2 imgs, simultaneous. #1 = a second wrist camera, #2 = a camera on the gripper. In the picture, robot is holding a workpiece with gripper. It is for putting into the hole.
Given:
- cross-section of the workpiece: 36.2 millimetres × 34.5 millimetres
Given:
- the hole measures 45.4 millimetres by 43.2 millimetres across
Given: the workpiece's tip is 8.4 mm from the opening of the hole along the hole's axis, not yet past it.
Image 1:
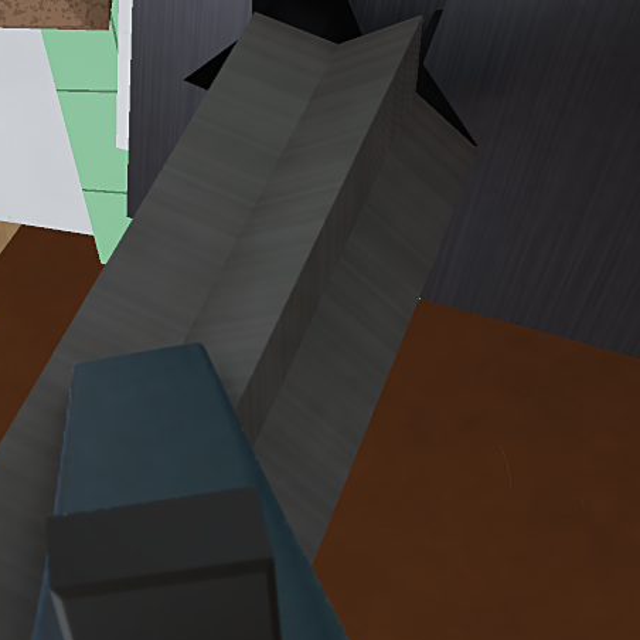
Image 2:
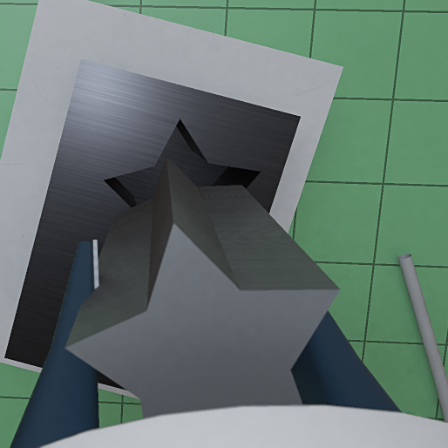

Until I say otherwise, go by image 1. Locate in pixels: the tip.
(343, 107)

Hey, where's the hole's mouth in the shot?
(331, 70)

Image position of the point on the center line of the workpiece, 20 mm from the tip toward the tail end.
(296, 201)

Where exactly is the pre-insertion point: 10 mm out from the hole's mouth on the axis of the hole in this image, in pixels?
(309, 108)

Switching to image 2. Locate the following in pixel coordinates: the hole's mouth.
(182, 200)

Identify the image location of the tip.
(182, 220)

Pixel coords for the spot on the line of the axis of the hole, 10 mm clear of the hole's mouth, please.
(186, 206)

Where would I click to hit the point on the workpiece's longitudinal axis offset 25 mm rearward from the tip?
(185, 237)

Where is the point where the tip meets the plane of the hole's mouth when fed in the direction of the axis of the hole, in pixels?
(178, 215)

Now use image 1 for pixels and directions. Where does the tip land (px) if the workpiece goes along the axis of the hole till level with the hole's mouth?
(360, 74)

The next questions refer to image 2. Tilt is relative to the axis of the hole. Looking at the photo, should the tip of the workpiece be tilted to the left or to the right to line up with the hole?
To the left.

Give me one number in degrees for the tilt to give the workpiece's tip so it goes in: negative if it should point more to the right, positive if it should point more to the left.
+5°

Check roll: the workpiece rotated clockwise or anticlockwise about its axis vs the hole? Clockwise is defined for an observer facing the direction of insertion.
anticlockwise

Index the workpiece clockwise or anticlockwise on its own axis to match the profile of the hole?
clockwise

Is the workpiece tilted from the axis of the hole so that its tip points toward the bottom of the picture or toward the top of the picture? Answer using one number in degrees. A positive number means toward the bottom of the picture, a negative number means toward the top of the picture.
1

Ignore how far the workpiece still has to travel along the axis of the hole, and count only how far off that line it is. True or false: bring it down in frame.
False

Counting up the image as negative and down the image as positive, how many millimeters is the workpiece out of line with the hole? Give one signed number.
+4 mm

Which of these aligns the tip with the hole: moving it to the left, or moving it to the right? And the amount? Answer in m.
right, 0.001 m
